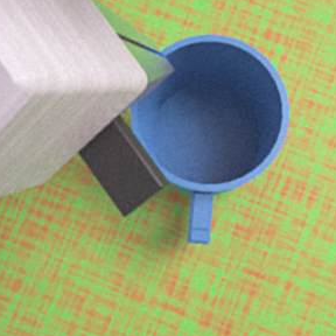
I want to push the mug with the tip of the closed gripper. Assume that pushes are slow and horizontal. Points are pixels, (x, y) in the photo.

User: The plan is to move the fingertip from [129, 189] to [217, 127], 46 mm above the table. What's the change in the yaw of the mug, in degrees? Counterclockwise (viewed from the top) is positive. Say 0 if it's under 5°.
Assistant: 0
